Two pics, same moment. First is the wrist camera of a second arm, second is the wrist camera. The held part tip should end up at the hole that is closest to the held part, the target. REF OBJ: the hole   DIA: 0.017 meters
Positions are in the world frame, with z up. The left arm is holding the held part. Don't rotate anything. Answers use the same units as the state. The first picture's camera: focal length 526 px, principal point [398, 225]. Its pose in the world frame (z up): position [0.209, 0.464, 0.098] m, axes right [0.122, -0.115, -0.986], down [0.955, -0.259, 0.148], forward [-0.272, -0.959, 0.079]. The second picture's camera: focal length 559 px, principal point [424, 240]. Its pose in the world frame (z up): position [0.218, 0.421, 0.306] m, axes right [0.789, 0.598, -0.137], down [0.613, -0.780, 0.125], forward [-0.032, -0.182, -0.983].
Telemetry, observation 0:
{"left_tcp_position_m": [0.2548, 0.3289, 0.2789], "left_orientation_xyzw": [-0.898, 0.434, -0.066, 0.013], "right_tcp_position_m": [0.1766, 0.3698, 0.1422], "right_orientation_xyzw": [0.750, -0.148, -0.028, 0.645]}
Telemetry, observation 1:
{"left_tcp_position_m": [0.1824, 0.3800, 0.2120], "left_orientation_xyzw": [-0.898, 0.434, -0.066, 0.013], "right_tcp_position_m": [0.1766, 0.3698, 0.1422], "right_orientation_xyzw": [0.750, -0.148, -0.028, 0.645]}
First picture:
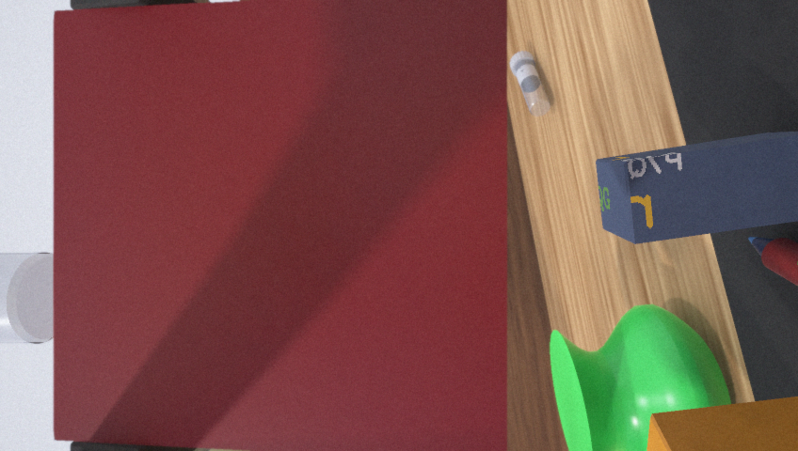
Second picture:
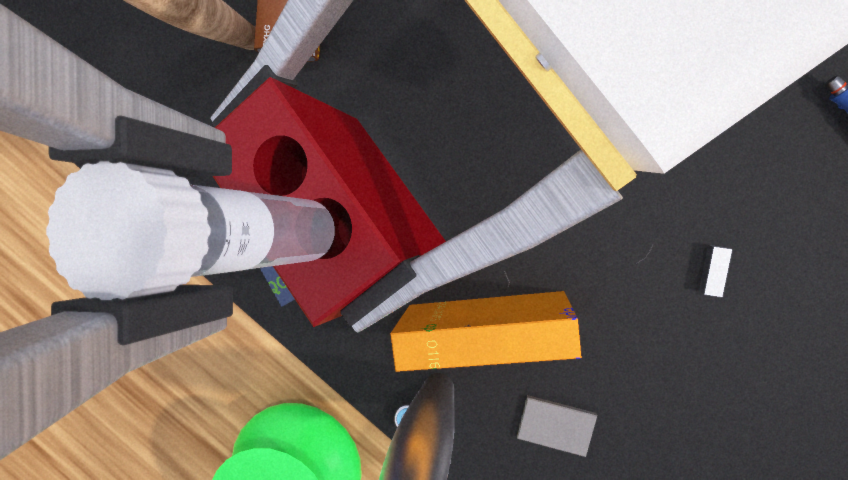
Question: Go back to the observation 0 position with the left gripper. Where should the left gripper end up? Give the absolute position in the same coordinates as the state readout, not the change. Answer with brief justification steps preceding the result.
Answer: Now at [0.1824, 0.3800, 0.2120]
Move by [0.0724, -0.0511, 0.0669]
x: 0.1824 + 0.0724 = 0.2548
y: 0.3800 - 0.0511 = 0.3289
z: 0.2120 + 0.0669 = 0.2789
Answer: [0.2548, 0.3289, 0.2789]

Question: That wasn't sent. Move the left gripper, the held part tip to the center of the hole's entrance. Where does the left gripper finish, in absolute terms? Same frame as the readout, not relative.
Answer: [0.1835, 0.3802, 0.2017]

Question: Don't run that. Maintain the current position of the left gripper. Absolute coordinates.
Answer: [0.1824, 0.3800, 0.2120]
